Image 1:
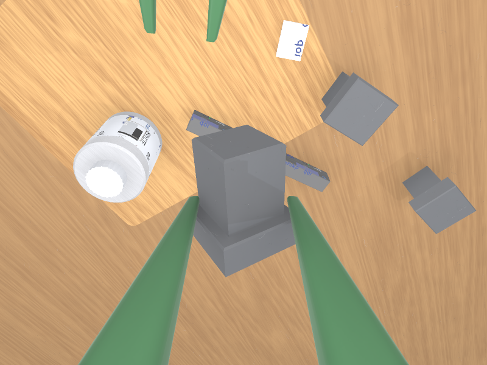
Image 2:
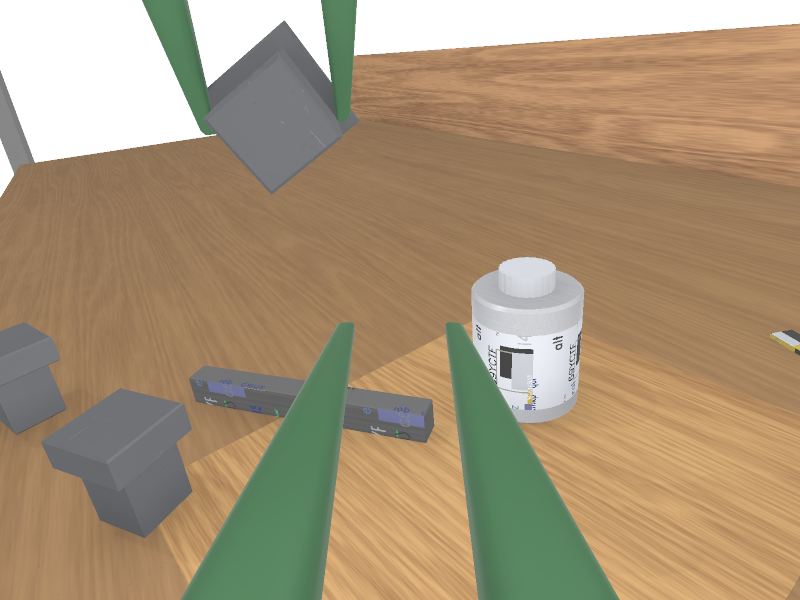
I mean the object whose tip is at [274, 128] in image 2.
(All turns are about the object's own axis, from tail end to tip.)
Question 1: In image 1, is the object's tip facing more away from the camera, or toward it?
Toward
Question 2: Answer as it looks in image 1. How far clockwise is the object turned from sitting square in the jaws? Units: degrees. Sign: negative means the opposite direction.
-31.7
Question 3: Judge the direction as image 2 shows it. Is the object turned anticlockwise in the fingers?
Yes
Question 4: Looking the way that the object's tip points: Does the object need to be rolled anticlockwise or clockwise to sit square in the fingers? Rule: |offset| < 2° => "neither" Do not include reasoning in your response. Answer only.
Anticlockwise
